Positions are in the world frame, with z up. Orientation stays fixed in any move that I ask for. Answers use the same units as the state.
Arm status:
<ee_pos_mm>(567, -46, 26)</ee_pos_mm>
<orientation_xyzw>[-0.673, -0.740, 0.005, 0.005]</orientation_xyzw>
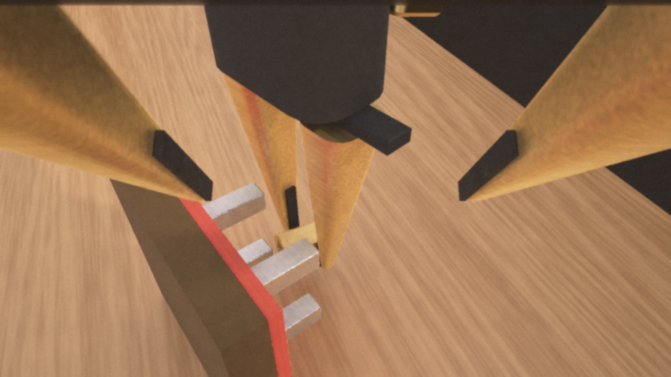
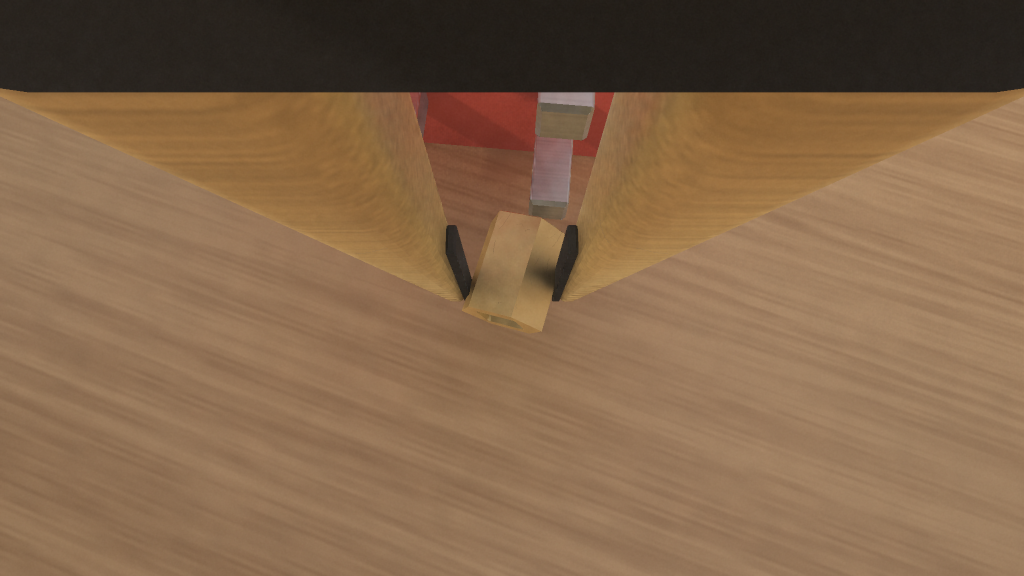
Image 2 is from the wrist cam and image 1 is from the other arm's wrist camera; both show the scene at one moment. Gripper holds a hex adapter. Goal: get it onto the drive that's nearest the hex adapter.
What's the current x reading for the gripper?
567
